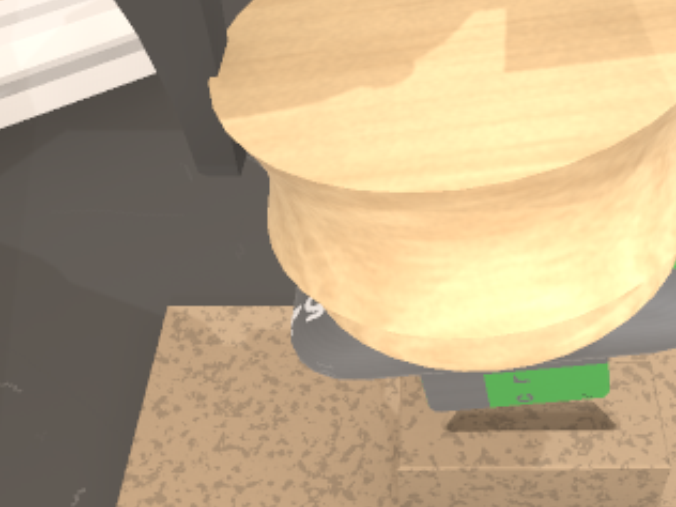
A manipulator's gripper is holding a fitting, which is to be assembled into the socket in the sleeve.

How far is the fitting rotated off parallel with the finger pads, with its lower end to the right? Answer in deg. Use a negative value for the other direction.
+9

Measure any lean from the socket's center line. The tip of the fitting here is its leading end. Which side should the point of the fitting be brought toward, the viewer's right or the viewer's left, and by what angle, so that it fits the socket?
The viewer's left, 9°

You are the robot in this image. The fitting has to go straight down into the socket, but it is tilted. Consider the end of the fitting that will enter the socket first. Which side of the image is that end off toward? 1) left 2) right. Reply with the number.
2

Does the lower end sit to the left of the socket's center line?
Yes

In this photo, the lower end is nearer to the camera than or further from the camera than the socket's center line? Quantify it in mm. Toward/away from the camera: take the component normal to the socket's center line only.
Nearer, 4.7 mm

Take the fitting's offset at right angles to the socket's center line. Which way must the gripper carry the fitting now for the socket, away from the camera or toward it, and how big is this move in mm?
Away from the camera, 4.7 mm.
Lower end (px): (518, 392)
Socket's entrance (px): (530, 412)
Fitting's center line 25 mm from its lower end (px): (498, 269)
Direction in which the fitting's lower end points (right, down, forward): [0.15, 0.63, 0.76]
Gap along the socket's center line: 11.3 mm
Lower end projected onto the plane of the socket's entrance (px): (514, 436)
